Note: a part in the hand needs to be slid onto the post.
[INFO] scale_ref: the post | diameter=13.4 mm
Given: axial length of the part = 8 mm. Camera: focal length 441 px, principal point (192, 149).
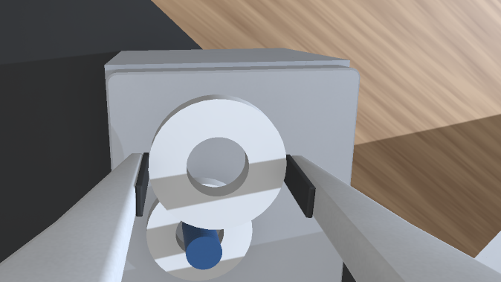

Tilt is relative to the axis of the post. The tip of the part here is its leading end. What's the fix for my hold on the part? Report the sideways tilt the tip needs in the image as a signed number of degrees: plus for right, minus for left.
-3°

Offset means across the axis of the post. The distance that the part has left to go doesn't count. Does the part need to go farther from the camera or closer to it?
Farther from the camera, by 36 mm.

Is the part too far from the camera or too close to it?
Too close to the camera, by 36 mm.

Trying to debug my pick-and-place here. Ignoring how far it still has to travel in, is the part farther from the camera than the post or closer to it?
Closer

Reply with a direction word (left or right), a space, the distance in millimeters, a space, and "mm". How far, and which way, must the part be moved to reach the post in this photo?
left 13 mm
